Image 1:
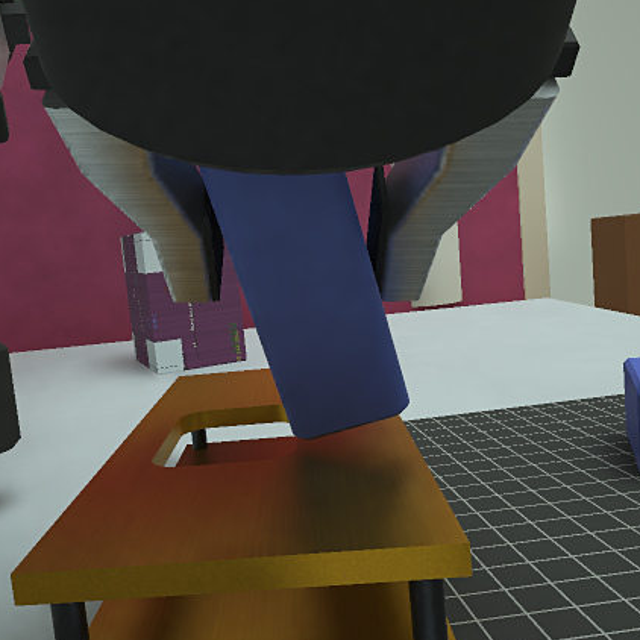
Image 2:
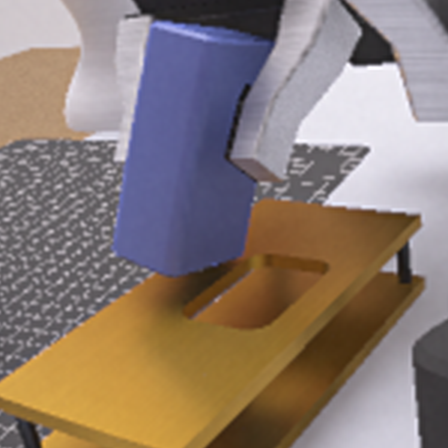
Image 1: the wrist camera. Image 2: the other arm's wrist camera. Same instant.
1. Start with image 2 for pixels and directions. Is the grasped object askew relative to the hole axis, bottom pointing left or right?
Left

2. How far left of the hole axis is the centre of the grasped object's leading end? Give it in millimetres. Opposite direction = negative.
22

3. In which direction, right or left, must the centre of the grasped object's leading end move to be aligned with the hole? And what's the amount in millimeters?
Right, 22 mm

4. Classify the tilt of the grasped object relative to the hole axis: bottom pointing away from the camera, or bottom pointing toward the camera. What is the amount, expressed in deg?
Toward, 4°

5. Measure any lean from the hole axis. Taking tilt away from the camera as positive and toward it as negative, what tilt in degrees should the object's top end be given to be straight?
-4°

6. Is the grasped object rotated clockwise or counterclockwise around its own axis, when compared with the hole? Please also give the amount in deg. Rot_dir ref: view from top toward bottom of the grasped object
0°

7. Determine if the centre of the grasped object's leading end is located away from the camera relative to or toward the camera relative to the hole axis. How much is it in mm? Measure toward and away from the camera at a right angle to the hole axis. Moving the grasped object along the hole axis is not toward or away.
Away, 15 mm

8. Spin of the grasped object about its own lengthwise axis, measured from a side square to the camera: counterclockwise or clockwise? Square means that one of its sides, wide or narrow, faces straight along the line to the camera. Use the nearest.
Clockwise
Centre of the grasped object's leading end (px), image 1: [343, 385]
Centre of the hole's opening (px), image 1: [231, 431]
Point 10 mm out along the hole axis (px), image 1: [226, 389]
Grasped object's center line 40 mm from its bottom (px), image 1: [291, 222]
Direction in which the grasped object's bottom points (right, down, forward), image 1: [0.32, 0.89, 0.34]
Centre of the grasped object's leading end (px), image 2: [179, 255]
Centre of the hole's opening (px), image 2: [258, 288]
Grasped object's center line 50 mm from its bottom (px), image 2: [208, 95]
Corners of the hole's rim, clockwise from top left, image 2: [172, 316], [256, 251], [338, 262], [261, 333]
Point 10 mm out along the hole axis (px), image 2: [253, 258]
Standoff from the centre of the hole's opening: 8 mm
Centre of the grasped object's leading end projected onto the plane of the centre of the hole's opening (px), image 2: [183, 279]
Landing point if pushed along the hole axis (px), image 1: [346, 419]

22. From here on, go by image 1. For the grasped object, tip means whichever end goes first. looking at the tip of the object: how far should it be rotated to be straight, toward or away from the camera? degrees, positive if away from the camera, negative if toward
-14°

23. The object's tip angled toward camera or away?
away

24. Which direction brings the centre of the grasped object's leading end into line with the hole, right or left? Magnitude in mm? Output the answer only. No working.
Left, 27 mm

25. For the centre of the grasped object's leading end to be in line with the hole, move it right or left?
Left
